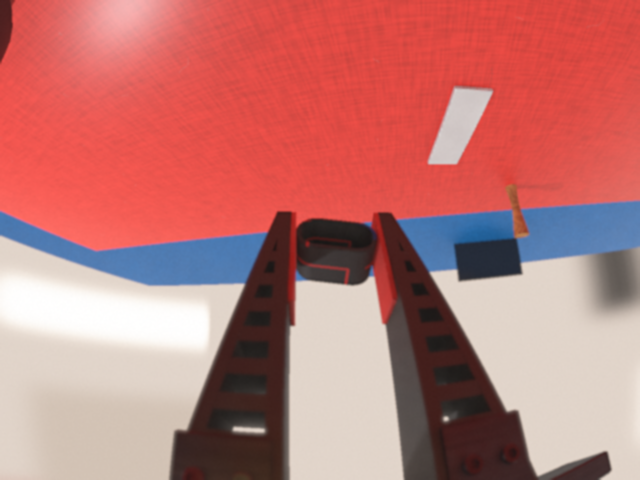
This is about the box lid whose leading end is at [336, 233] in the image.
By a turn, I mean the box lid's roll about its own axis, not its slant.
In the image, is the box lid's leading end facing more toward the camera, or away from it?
toward
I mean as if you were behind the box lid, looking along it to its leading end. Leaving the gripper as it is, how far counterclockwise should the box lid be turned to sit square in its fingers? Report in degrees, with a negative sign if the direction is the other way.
-9
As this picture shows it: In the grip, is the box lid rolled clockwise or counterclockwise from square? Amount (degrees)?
clockwise, 9°
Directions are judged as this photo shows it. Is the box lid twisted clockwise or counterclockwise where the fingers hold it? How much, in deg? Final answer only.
clockwise, 9°
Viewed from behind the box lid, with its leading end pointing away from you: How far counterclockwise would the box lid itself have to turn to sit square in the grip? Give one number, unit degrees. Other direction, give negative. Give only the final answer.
-9
